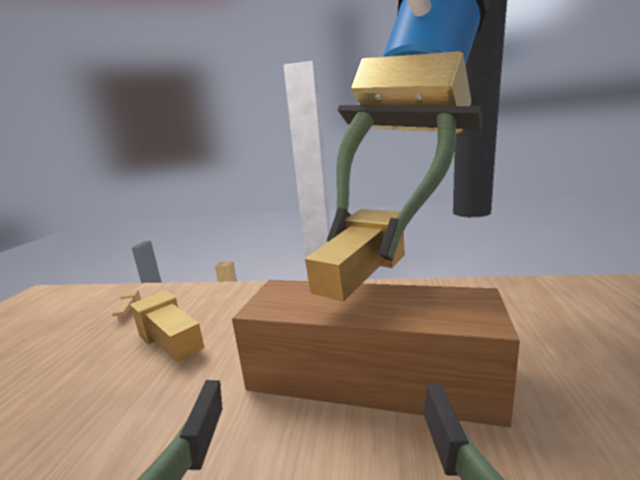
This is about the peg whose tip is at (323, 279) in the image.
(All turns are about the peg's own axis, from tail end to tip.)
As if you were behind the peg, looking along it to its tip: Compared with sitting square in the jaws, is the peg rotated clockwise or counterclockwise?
clockwise
